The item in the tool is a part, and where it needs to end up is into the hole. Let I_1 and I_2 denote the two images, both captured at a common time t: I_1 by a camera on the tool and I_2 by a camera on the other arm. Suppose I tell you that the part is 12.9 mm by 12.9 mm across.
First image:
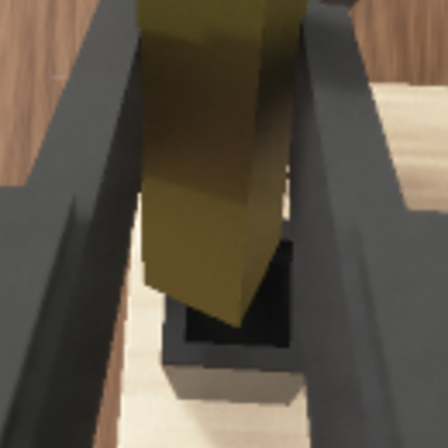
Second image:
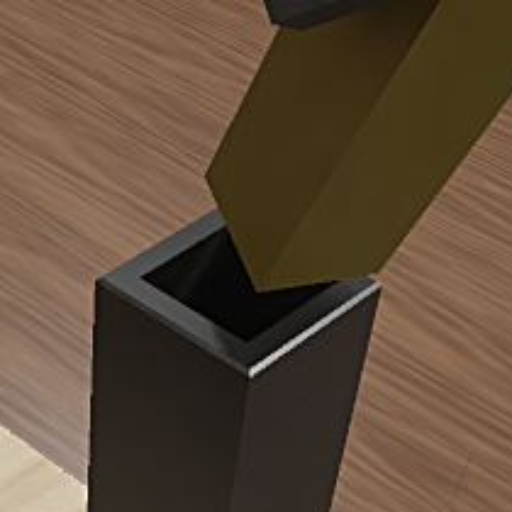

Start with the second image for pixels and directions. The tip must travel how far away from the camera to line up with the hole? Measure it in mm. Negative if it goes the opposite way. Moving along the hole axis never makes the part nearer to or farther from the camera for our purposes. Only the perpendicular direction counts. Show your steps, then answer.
Tip at [288, 229], hole at [239, 279]
Gap along the axis ≈ 4.9 mm
Pushed straight in, it lands at [281, 273]
Its miss has a component of 10.6 px away from the camera
Scale that way ≈ 6.39 px/mm
Offset = 10.6 / 6.39 = 1.7 mm
Answer: -1.7

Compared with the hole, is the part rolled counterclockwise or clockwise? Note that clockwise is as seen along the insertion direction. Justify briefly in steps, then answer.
Across its tip, its midline runs from [264, 178] to [313, 281]
Matched to the hole, that would run from [245, 184] to [332, 274]
So it's rolled about 22° clockwise
Answer: Clockwise

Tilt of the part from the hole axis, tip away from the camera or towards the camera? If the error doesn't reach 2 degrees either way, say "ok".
Away

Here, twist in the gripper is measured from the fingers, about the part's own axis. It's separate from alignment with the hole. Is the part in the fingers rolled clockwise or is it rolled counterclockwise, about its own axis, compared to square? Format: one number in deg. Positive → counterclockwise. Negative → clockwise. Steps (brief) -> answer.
Across its tip, its midline runs from [264, 178] to [313, 281]
Square in the fingers, that would run from [245, 184] to [332, 274]
So it's rolled about 22° clockwise
Answer: -22

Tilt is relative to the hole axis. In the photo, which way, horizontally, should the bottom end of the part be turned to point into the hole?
Right

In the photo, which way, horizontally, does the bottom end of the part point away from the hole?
Left
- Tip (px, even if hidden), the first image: [211, 265]
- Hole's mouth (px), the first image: [239, 290]
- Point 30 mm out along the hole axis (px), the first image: [242, 252]
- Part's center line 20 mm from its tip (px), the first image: [216, 176]
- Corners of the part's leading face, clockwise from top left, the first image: [189, 211], [272, 246], [235, 323], [149, 284]
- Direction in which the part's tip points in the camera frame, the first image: [0.00, 0.71, 0.71]
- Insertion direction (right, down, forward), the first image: [0.04, 0.41, 0.91]
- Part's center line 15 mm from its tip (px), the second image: [361, 112]
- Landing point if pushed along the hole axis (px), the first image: [212, 271]

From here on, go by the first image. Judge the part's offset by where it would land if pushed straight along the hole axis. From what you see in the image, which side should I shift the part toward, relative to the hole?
The right

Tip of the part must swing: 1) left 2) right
2

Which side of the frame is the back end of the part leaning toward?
Right
